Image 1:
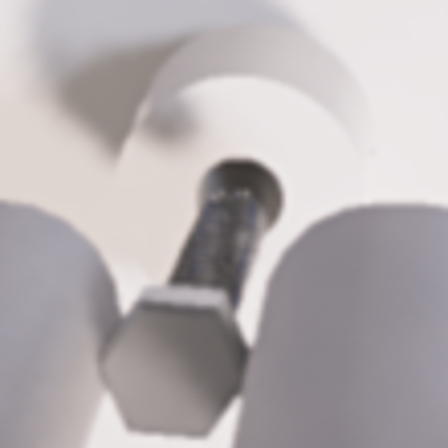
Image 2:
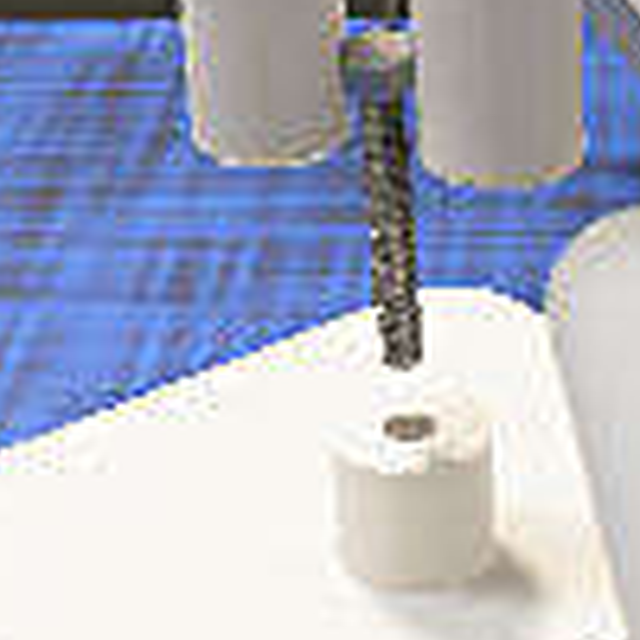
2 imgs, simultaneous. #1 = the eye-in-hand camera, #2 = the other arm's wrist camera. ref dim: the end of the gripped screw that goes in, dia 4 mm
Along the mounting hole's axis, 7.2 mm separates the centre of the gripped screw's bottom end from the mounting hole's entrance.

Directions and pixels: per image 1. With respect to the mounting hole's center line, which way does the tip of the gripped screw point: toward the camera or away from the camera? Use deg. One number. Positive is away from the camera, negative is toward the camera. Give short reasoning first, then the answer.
If it were straight, the gripped screw would be seen about 18° from end-on
It's seen about 13° from end-on
Its tail end leans 18 - 13 = 5° toward the camera, so its tip points away from the camera
Answer: +5
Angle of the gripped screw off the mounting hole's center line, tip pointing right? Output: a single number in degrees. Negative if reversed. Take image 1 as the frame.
+2
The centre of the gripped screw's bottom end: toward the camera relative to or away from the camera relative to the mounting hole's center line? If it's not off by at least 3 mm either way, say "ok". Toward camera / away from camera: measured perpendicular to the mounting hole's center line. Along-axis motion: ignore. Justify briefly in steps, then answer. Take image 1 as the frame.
Image 1: tip at (231, 224), mounting hole at (240, 199)
Image 2: tip at (403, 359), mounting hole at (409, 426)
Let g be the gap along the axis, d the offset away from image 1's camera, and s the offset to the right in image 1
s ≈ -0.1 mm
In image 1 it looks 1.5 mm out along the axis: 0.31 g + 0.95 d = 1.5
In image 2 it looks 5.8 mm out along the axis: 0.86 g + 0.43 d + 0.28 s = 5.8
Solving: g = 7.2 mm, d = -0.8 mm
Answer: ok
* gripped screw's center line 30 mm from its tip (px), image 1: (173, 367)
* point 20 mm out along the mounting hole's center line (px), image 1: (209, 316)
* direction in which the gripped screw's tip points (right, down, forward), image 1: [0.00, -0.15, 0.99]
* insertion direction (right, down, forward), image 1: [0.00, -0.24, 0.97]
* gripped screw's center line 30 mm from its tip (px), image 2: (378, 54)
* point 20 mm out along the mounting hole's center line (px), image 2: (400, 223)
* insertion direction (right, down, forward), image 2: [0.05, 0.92, 0.39]
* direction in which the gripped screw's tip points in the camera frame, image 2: [0.08, 0.88, 0.47]
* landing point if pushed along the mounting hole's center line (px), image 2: (406, 430)
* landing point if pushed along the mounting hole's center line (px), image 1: (241, 186)
